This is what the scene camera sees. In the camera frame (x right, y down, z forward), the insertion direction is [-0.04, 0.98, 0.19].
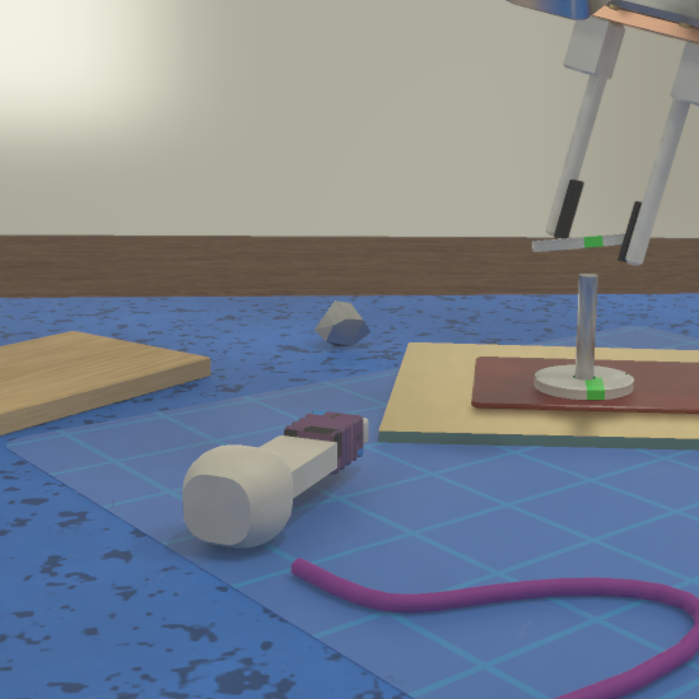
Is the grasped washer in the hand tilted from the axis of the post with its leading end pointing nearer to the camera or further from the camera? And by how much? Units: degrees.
Nearer, 8.1°

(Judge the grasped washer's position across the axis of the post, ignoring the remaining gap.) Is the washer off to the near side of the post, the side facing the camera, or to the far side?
near

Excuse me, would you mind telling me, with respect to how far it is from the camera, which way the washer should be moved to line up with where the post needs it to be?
Farther from the camera

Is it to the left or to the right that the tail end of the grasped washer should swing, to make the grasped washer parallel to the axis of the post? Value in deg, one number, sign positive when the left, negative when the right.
-7.5

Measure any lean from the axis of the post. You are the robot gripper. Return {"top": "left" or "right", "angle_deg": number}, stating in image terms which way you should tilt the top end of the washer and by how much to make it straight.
{"top": "right", "angle_deg": 7.5}

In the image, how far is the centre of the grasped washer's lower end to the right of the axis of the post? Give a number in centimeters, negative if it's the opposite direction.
-0.2

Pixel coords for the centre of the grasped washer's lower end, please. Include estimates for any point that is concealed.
[584, 247]

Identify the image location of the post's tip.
[588, 275]

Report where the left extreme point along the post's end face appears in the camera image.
[579, 274]

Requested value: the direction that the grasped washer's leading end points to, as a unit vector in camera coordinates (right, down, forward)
[0.09, 0.99, 0.05]

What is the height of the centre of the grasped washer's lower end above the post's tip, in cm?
1.4 cm

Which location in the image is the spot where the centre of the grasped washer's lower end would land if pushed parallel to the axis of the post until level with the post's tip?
[583, 278]
